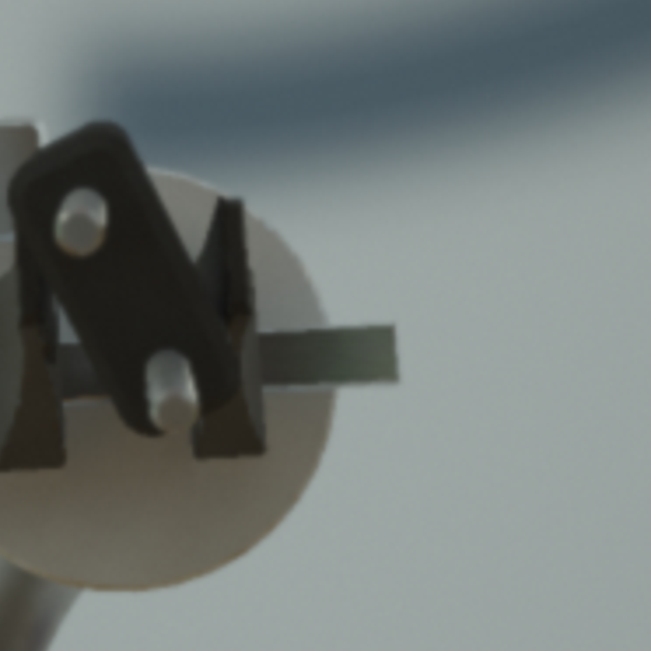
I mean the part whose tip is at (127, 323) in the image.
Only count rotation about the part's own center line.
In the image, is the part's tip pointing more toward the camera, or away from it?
toward
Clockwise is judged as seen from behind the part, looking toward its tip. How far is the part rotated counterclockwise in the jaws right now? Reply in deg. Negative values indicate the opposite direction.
-24
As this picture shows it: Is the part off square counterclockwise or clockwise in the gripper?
counterclockwise
